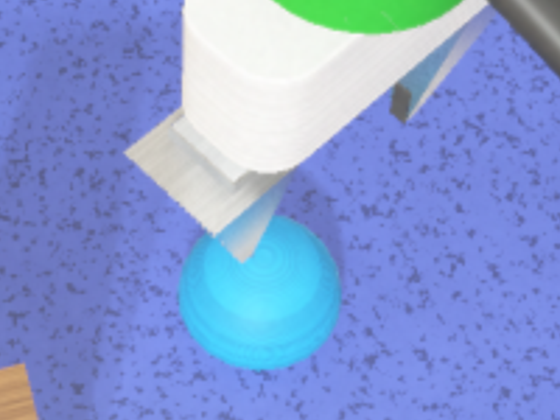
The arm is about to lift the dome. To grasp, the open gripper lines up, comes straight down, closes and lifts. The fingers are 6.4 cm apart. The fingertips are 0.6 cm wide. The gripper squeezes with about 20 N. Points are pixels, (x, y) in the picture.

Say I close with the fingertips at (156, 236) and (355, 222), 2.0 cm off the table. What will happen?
It slips out of the fingers as they lift.
